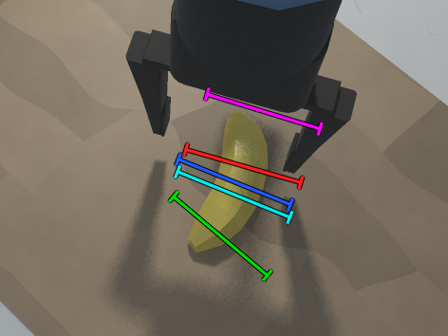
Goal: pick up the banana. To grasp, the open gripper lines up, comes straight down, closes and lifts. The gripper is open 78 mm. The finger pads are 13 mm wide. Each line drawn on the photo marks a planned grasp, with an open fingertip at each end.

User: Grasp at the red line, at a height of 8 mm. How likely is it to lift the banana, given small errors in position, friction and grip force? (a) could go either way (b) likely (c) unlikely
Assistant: b
